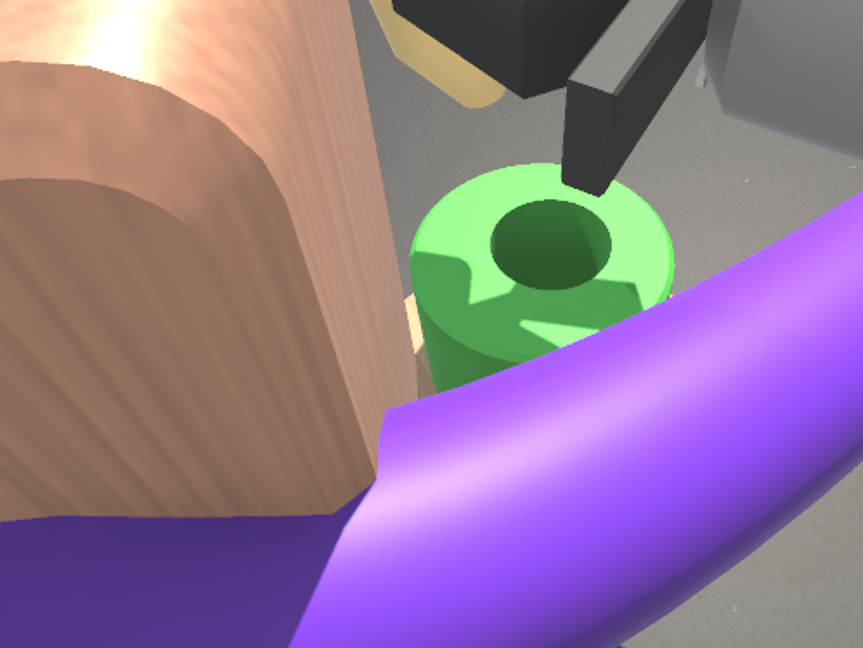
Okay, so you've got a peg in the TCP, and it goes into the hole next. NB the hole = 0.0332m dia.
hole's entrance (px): [550, 242]
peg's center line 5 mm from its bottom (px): [476, 75]
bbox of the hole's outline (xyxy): [490, 199, 611, 289]
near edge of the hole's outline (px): [553, 290]
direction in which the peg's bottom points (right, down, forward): [0.27, 0.61, 0.74]
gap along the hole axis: 41.3 mm
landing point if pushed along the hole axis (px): [491, 215]
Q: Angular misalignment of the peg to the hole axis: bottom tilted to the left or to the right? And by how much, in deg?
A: 15° right
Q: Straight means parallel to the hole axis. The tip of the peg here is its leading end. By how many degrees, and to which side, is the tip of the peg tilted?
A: 15° to the right
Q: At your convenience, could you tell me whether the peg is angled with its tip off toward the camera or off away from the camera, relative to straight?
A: Toward
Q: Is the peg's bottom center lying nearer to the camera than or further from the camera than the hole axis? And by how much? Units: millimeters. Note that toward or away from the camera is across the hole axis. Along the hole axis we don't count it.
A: 10.7 mm further
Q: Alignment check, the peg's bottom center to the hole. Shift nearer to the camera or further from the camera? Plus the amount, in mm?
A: 10.7 mm nearer
